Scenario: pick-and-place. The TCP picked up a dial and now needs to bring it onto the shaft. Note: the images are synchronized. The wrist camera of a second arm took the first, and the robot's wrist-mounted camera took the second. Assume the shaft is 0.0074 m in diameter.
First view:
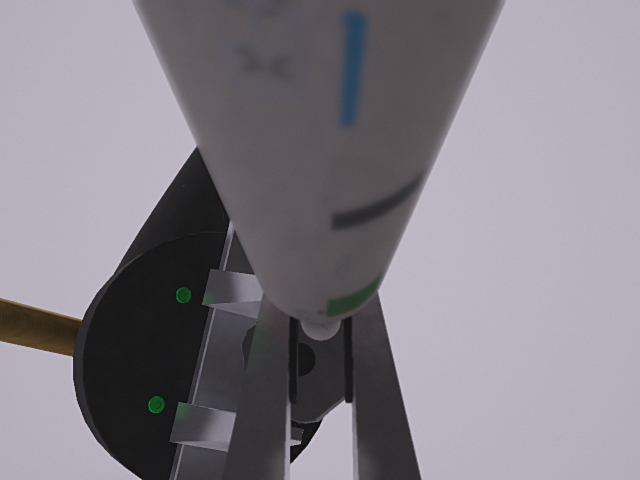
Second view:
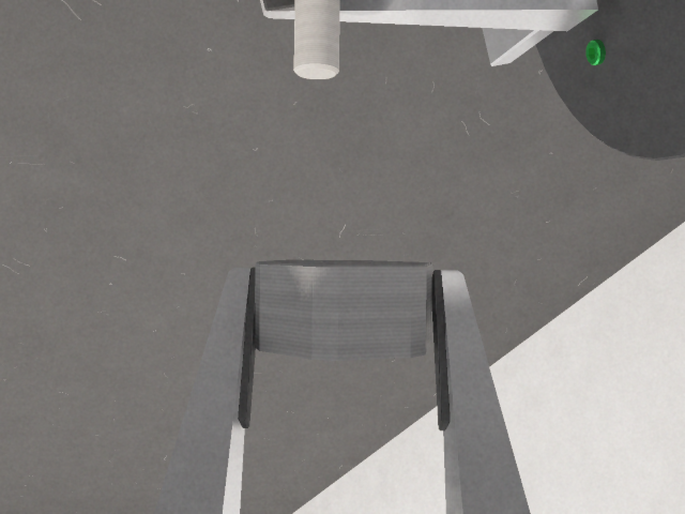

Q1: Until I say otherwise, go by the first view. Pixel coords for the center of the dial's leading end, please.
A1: (298, 359)
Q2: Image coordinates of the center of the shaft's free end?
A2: (320, 320)
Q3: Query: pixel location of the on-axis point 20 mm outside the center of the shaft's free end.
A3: (320, 334)
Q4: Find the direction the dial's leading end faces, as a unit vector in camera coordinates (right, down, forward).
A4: [-0.06, -0.27, -0.96]
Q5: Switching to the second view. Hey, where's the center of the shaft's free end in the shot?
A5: (316, 73)
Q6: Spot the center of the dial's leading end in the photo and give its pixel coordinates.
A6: (346, 262)
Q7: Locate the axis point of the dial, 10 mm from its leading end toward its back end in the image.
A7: (345, 326)
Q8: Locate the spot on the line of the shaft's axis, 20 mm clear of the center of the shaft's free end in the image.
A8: (314, 196)
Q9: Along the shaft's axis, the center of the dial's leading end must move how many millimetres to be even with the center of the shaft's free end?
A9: 30.8 mm
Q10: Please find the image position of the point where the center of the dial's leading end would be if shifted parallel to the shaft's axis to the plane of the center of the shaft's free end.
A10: (348, 66)
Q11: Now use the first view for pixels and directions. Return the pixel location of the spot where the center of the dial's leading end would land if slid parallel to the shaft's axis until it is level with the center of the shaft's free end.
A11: (293, 344)
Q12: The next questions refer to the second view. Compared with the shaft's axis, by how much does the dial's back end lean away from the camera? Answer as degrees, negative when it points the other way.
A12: 4
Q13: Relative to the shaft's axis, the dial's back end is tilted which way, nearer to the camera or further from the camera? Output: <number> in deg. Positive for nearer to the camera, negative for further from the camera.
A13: -4
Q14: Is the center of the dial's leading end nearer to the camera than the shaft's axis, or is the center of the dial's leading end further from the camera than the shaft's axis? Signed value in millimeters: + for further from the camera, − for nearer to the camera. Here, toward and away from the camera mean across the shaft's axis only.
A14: -4.2
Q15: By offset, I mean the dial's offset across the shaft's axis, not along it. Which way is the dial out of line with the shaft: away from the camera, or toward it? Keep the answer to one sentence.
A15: It is out of line toward the camera.
